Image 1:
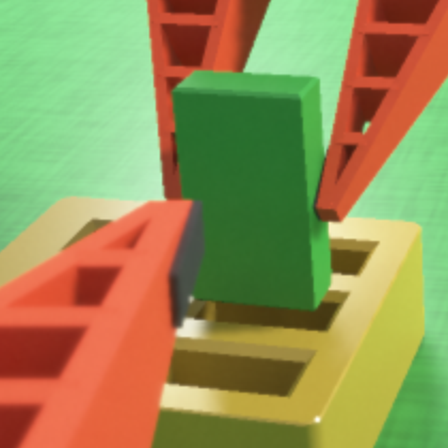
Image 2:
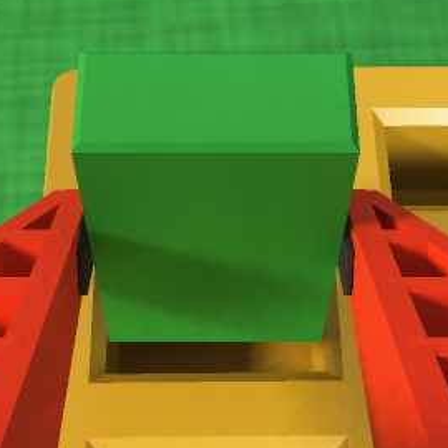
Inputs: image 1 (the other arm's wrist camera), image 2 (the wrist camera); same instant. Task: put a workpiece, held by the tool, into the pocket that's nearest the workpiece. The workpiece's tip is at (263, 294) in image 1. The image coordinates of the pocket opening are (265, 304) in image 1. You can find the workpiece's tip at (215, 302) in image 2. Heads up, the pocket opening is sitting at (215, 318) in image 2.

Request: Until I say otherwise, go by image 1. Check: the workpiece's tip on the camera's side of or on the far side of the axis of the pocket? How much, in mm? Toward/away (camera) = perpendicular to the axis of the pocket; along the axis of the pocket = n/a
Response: camera's side, 0.9 mm

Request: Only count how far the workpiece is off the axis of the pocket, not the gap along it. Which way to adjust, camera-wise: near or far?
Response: Far.
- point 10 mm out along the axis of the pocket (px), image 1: (262, 264)
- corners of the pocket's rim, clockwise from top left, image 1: (213, 283), (340, 295), (321, 326), (189, 314)
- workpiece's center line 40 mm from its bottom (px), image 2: (215, 148)
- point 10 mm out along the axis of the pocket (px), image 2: (215, 288)
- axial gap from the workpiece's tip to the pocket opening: 3.2 mm
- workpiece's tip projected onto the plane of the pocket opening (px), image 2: (215, 311)
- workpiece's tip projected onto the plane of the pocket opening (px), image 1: (264, 306)

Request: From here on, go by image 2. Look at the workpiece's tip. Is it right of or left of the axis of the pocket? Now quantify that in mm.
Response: 0.0 mm

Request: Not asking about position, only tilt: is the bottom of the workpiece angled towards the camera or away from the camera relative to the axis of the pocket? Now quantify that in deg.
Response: 0 degrees

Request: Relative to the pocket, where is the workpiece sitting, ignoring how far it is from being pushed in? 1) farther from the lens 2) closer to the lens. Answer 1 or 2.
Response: 1

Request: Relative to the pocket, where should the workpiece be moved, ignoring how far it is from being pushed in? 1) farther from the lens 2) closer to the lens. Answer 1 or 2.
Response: 2
